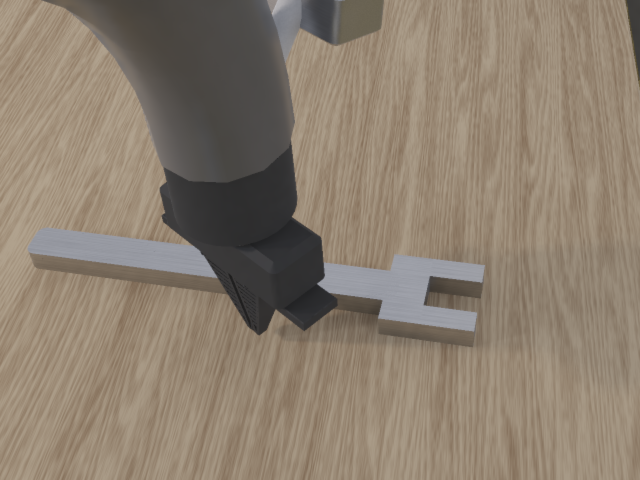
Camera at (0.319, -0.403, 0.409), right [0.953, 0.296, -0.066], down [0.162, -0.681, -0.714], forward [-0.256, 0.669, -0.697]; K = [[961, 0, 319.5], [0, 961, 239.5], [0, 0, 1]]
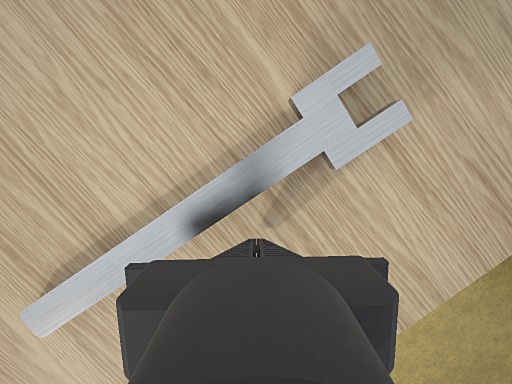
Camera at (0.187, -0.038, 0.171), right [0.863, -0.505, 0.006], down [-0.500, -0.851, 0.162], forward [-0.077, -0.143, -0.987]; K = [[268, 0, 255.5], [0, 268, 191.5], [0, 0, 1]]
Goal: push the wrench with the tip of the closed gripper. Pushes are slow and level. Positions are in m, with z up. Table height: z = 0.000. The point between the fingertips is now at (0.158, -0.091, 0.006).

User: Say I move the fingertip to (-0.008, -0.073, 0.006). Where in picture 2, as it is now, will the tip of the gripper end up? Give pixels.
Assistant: (33, 338)

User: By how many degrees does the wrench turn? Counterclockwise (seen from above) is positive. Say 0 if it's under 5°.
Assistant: 0

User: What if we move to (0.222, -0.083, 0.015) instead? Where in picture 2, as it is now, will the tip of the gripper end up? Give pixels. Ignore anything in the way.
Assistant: (344, 183)
